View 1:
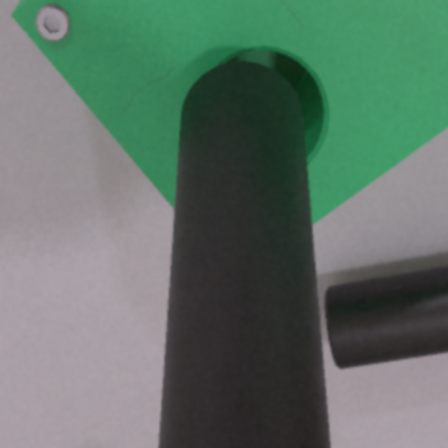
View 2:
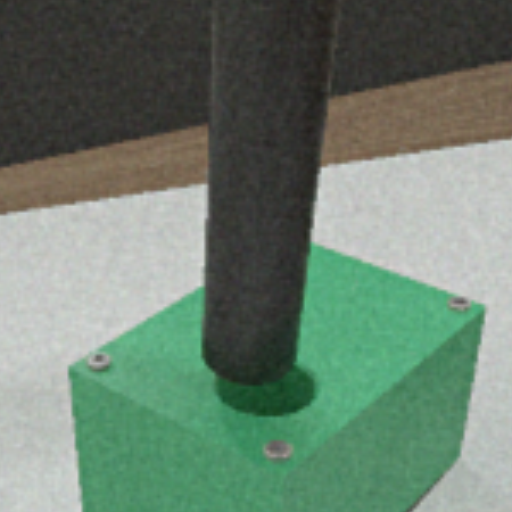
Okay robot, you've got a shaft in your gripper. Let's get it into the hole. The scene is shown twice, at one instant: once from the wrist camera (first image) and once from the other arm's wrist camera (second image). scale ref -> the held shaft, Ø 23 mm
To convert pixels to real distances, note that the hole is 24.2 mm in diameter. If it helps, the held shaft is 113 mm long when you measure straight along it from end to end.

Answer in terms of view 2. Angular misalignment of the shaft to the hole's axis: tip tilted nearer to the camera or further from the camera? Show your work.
If it were straight, the shaft would be seen about 56° from end-on
It's seen about 47° from end-on
Its back end leans 56 - 47 = 9° nearer to the camera, so its tip points further from the camera
Final answer: Further
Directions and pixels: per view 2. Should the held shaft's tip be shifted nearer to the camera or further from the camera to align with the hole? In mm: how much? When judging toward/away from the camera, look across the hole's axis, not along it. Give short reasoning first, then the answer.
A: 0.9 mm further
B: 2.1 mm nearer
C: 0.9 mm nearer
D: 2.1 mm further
View 2: tip at (248, 355), hole at (266, 384)
View 1: tip at (241, 120), hole at (262, 118)
Let g be the gap along the axis, d the offset away from view 2's camera, and s the offset to the right in view 2
s ≈ -4.5 mm
In view 2 it looks 6.8 mm out along the axis: 0.82 g + 0.58 d + 0.01 s = 6.8
In view 1 it looks 0.1 mm out along the axis: 0.31 g - 0.89 d + 0.33 s = 0.1
Solving: g = 7.7 mm, d = 0.9 mm
Final answer: C
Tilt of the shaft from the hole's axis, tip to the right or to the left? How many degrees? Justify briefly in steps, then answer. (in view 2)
Tip at (248, 355)
50 mm back along its center line: (263, 176)
If it were straight, that would be at (253, 158)
The difference has a component of 9.8 px to the right
At about 4.81 px/mm, that's 9.8 / 4.81 = 2.0 mm
Its back end leans asin(2.0 / 50) = 2° that way, so its tip points to the left
Final answer: 2° left
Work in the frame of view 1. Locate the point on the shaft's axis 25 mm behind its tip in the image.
(242, 192)
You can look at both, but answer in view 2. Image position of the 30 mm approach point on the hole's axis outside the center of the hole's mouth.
(270, 275)
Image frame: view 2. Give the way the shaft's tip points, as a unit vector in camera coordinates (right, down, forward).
[-0.02, 0.70, 0.71]
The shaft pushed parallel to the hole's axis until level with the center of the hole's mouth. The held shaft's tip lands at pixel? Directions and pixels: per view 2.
(248, 381)
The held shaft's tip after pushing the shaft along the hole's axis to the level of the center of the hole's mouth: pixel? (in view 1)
(241, 106)
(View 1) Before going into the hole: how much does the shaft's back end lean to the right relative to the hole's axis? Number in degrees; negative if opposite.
-1
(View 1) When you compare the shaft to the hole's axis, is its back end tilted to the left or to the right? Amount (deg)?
1° left
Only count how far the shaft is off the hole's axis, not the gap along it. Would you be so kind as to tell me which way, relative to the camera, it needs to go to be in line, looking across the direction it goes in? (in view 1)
Away from the camera
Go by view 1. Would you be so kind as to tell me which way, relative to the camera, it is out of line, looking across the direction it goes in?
Toward the camera
